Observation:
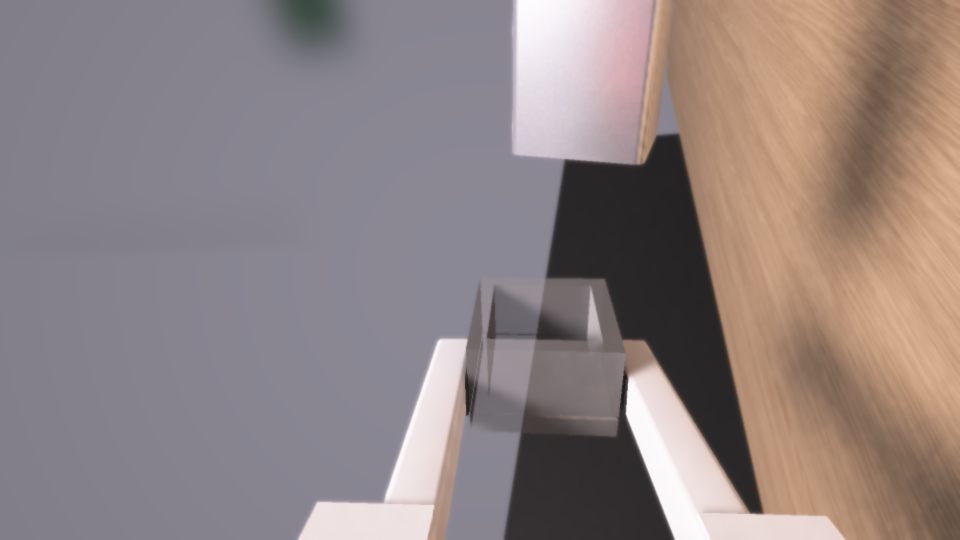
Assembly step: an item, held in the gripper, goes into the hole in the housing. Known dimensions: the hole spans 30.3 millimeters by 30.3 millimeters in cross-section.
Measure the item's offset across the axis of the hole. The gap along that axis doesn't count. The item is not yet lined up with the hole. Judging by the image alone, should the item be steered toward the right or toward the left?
Toward the left
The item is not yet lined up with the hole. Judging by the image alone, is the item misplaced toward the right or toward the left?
Toward the right
